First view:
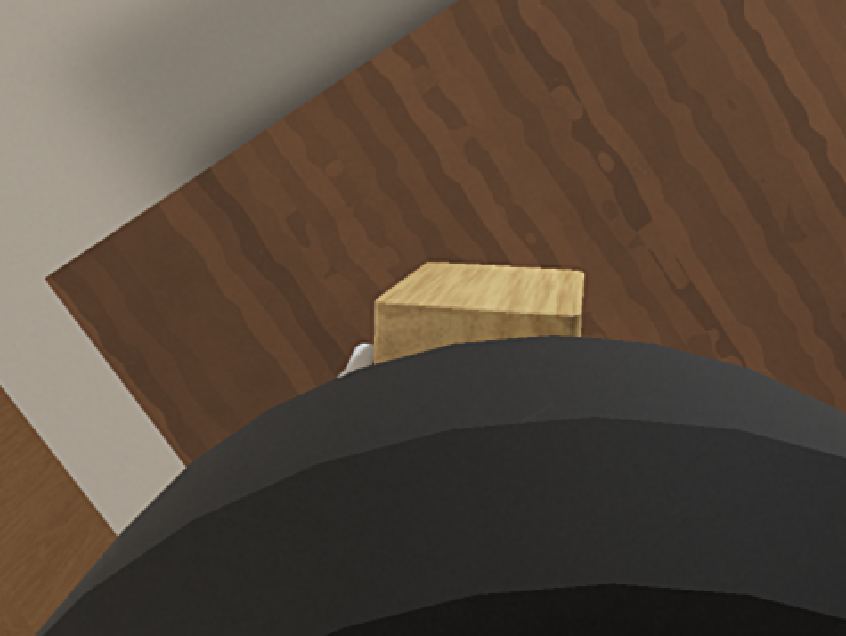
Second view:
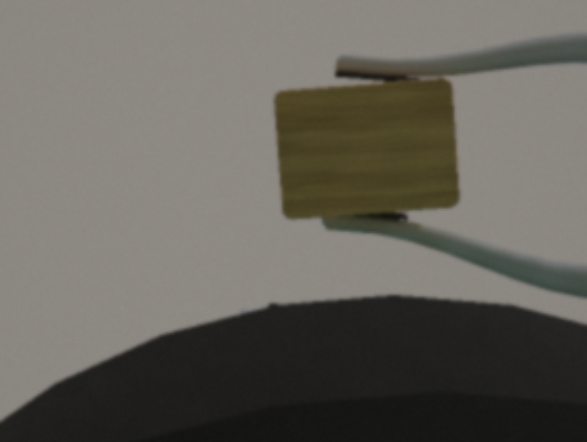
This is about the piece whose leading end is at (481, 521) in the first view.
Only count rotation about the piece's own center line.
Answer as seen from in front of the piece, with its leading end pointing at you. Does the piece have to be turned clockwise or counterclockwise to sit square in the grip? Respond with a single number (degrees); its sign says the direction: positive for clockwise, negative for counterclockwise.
9
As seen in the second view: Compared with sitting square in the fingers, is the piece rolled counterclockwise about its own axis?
Yes
